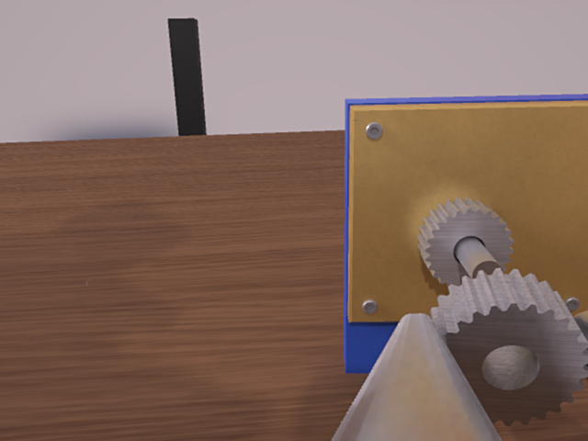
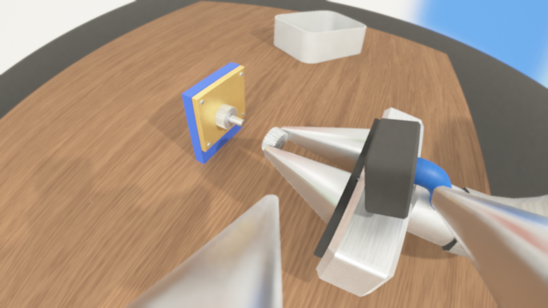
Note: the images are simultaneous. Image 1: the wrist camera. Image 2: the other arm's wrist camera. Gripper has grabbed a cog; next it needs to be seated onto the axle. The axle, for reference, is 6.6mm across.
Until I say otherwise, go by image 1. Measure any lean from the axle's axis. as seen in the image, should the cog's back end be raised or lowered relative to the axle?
it should be raised.
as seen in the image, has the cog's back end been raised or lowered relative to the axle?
it's been lowered.
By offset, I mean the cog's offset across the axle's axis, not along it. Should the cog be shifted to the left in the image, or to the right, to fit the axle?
It should be shifted to the right.
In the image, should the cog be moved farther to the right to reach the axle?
Yes
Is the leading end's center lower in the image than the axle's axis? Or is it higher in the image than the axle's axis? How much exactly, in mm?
5.4 mm higher
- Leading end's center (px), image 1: (496, 327)
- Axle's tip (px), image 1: (487, 274)
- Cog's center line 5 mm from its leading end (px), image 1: (502, 346)
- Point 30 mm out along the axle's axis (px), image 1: (544, 349)
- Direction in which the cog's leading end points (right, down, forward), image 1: [0.13, -0.41, 0.90]
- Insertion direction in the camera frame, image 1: [0.02, -0.33, 0.94]
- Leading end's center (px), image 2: (270, 138)
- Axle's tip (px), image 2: (243, 123)
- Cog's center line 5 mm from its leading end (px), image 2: (275, 141)
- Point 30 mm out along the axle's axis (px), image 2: (272, 136)
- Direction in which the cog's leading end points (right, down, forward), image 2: [-0.79, -0.51, 0.34]
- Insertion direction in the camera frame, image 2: [-0.86, -0.39, 0.33]
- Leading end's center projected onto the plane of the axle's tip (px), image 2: (236, 124)
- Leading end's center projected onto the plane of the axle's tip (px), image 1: (446, 251)
